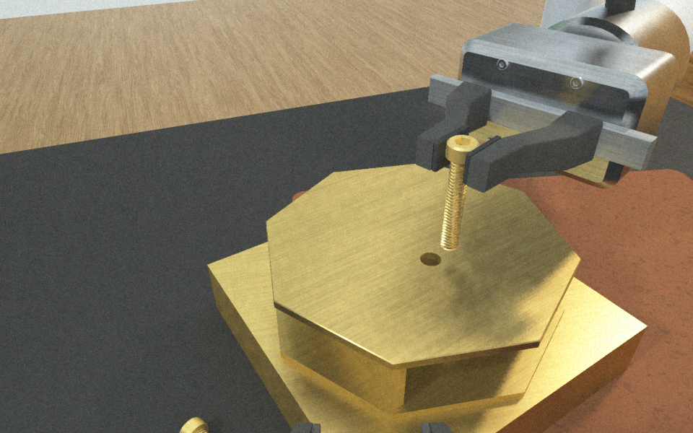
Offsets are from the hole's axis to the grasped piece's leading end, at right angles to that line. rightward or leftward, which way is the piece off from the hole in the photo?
rightward
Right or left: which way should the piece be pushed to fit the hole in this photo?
It should be pushed to the left.
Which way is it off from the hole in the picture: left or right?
Right
